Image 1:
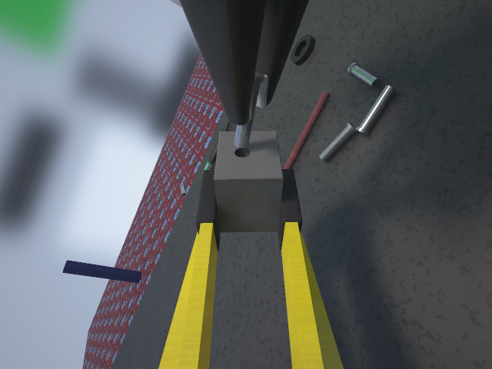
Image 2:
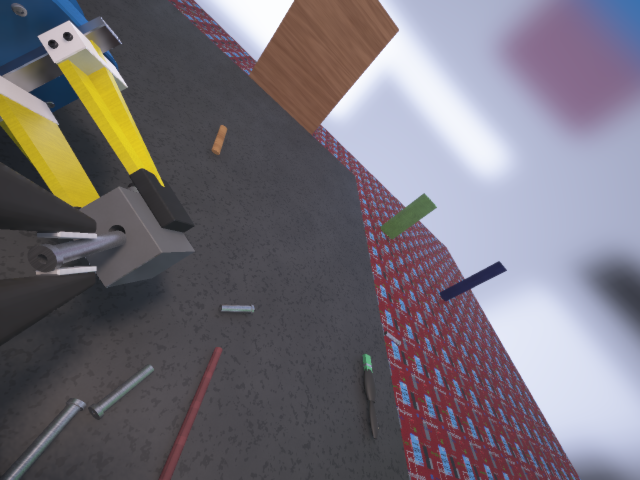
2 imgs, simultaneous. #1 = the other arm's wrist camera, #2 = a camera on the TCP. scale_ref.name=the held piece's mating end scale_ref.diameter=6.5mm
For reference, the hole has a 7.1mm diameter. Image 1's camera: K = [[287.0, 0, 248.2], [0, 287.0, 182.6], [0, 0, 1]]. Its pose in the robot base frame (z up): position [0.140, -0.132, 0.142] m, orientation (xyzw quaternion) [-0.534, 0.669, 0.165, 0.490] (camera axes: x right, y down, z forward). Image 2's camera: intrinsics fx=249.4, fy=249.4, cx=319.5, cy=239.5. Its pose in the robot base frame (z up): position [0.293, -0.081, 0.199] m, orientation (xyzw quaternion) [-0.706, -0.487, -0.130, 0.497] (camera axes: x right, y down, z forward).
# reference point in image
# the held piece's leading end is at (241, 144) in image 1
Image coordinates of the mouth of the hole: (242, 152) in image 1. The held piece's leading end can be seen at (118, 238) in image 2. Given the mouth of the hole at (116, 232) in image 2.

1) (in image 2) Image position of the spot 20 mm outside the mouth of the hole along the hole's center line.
(76, 229)
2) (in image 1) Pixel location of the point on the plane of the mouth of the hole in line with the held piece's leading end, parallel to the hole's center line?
(241, 148)
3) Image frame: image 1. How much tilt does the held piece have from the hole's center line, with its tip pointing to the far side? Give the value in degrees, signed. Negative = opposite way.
-9.9
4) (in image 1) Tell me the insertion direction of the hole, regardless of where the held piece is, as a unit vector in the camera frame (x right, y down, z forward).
[0.01, 0.73, 0.68]
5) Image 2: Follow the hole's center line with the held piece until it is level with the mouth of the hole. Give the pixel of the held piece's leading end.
(122, 238)
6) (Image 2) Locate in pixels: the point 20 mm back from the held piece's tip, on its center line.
(75, 249)
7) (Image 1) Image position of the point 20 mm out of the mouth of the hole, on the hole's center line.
(241, 112)
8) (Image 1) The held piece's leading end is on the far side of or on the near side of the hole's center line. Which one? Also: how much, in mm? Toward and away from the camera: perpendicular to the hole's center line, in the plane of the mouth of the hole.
3.2 mm to the far side
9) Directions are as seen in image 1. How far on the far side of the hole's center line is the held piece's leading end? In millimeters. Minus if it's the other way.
3.2
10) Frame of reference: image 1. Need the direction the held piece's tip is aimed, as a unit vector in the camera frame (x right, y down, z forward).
[-0.18, 0.83, 0.53]
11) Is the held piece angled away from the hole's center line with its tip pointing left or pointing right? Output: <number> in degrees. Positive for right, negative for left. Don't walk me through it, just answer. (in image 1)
-11.2
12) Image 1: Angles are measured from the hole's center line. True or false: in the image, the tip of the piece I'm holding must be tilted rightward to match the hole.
True
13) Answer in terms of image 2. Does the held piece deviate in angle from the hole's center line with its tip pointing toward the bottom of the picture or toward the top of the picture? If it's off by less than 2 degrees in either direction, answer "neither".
up
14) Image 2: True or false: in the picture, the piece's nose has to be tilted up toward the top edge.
False
